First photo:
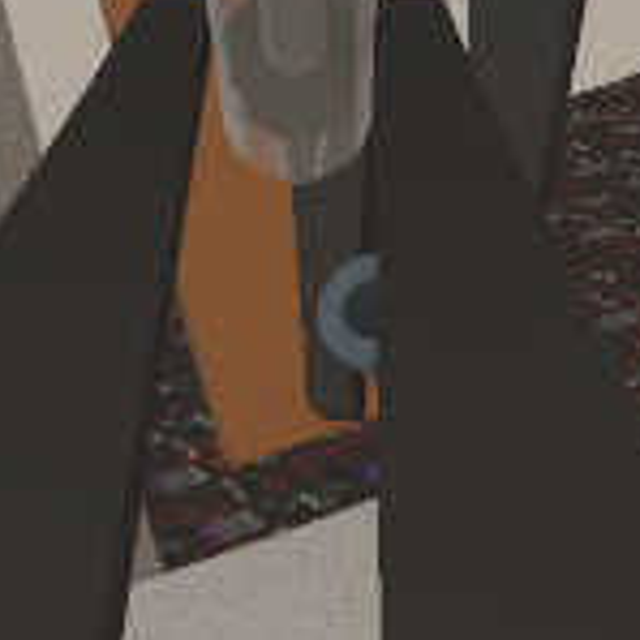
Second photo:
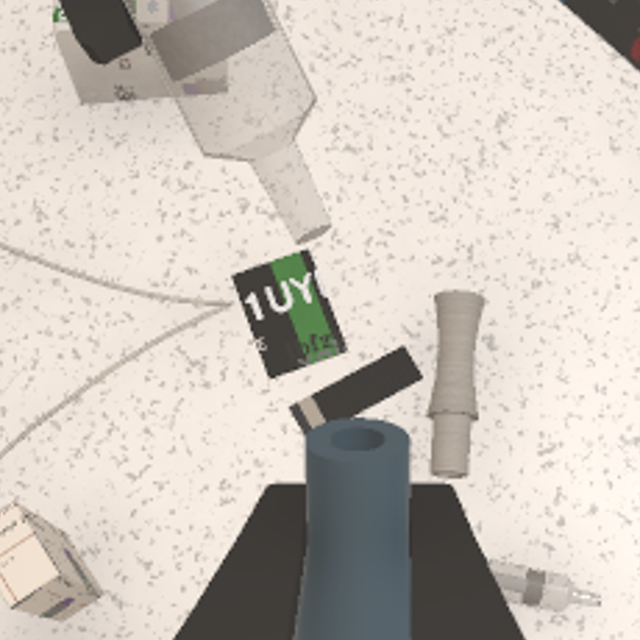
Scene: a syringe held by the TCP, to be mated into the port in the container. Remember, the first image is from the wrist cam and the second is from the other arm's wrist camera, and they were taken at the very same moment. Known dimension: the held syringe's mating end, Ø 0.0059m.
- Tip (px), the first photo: (300, 164)
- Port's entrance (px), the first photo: (371, 309)
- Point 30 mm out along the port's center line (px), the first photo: (253, 227)
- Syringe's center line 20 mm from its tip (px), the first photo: (296, 87)
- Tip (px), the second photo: (314, 234)
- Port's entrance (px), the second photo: (357, 439)
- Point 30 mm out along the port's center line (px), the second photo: (355, 214)
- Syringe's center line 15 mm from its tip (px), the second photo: (256, 120)
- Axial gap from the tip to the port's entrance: 29.4 mm
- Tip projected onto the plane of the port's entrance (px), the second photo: (319, 462)
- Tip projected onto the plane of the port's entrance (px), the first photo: (410, 250)

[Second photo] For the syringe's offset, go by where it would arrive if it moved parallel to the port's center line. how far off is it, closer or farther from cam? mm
closer, 6.8 mm

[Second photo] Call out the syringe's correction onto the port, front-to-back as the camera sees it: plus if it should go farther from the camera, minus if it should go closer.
+6.8 mm

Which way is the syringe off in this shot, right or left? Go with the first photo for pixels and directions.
It's off to the right.

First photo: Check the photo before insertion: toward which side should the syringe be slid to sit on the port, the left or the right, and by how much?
The left, 5.0 mm
